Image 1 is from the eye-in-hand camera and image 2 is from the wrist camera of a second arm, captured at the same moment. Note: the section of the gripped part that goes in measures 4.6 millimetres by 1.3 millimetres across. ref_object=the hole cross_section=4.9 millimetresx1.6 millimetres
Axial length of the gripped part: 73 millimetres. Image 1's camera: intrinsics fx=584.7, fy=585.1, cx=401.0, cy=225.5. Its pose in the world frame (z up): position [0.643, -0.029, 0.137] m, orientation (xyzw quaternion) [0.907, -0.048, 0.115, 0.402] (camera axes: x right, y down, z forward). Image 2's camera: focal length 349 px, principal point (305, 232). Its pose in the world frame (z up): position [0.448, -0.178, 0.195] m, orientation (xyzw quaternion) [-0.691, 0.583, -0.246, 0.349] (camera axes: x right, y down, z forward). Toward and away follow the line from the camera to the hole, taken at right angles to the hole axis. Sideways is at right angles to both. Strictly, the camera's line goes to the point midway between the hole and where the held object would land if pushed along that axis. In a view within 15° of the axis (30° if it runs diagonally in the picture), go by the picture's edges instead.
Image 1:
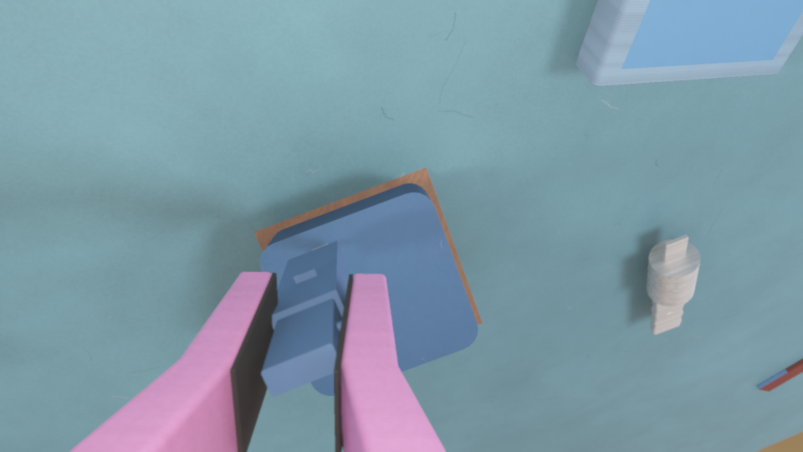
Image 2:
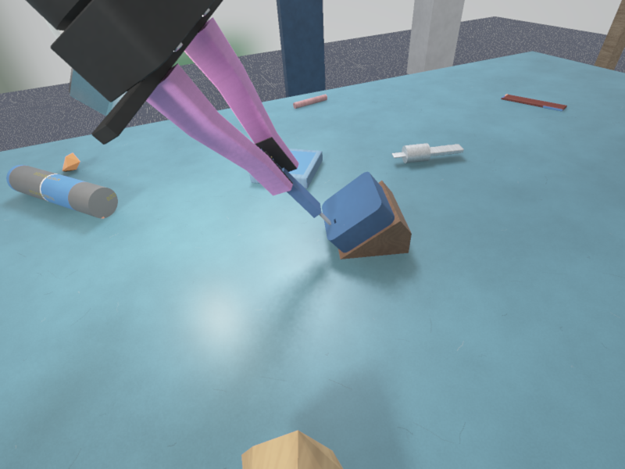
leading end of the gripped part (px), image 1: (320, 248)
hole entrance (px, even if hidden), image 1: (327, 259)
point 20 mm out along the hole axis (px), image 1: (320, 283)
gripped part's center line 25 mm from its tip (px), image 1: (316, 274)
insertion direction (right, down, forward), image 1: [-0.05, -0.21, 0.98]
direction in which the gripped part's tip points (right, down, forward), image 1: [-0.10, -0.19, 0.98]
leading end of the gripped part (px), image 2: (330, 223)
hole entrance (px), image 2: (335, 221)
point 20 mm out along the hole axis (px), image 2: (317, 204)
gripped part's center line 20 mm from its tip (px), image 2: (312, 206)
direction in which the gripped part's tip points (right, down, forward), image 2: [0.66, 0.59, 0.47]
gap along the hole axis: 1 mm
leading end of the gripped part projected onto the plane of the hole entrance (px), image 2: (331, 224)
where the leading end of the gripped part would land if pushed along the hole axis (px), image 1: (320, 247)
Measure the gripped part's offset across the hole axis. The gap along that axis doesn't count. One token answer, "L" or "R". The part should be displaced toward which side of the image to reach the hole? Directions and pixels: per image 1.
R
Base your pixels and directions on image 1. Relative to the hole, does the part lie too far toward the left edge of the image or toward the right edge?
It lies too far toward the left edge.
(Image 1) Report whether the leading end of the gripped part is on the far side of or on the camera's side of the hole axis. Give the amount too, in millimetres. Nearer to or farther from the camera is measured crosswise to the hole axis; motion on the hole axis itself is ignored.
3 mm to the camera's side
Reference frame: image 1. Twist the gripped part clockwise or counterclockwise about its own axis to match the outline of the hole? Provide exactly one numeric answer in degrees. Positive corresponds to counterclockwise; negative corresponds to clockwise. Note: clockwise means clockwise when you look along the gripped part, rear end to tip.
-1
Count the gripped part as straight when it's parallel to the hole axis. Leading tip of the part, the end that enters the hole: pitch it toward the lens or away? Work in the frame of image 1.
Toward the lens
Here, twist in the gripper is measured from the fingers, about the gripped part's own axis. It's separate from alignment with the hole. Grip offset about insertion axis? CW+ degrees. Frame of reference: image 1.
-22°
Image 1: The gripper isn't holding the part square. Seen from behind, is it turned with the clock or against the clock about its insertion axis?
It's turned against the clock.
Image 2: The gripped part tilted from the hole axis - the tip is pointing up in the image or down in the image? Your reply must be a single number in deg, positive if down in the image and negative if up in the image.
1
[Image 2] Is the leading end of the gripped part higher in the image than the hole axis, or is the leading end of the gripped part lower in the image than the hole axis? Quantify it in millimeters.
4 mm lower
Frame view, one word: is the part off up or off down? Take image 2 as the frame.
down
